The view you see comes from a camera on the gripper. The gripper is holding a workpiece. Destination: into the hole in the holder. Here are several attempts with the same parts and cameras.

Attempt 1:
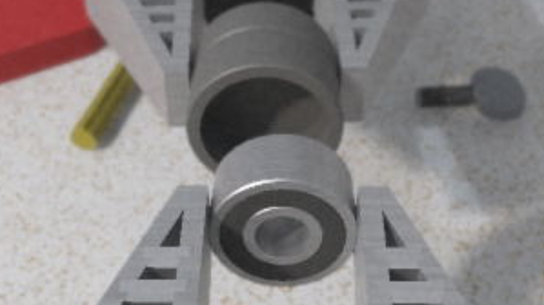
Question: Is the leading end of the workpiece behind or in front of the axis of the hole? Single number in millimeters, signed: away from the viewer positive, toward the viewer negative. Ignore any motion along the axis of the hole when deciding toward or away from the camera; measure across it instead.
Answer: 0.0

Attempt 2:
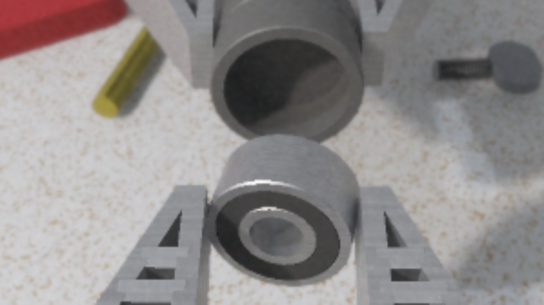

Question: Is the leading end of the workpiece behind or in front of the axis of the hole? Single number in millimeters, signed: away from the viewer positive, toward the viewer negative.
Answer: 3.1

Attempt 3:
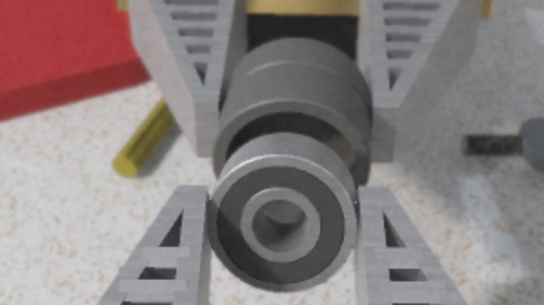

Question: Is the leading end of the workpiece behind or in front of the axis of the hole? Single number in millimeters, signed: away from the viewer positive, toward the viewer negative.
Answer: -2.0

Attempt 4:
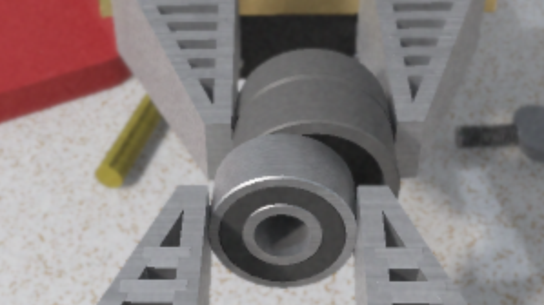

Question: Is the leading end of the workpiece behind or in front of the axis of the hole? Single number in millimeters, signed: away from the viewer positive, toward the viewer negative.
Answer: -0.7

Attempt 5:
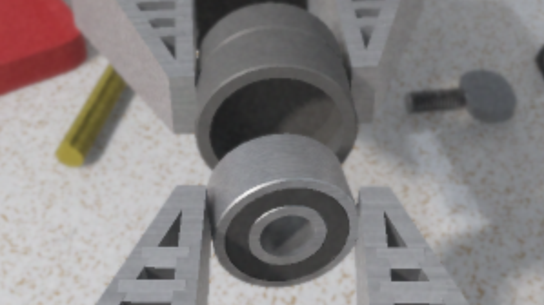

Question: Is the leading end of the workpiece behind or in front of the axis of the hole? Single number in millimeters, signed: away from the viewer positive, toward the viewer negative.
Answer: 2.9

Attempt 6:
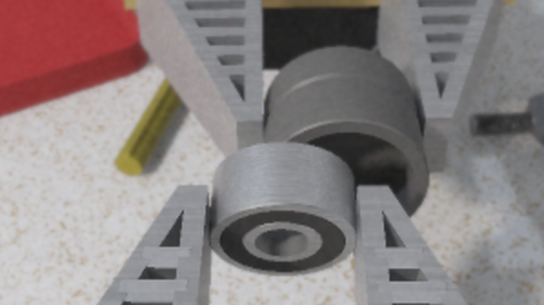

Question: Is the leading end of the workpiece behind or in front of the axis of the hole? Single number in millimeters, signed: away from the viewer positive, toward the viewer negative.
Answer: -4.4

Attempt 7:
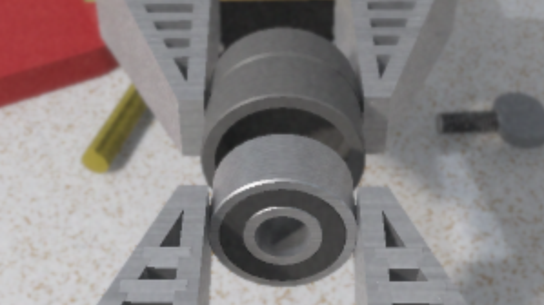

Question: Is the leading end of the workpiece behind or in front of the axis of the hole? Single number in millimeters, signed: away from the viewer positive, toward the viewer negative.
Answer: 0.0

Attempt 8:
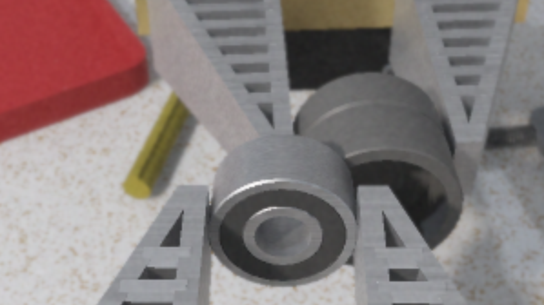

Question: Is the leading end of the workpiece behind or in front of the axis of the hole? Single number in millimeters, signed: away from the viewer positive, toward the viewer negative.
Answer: -8.8
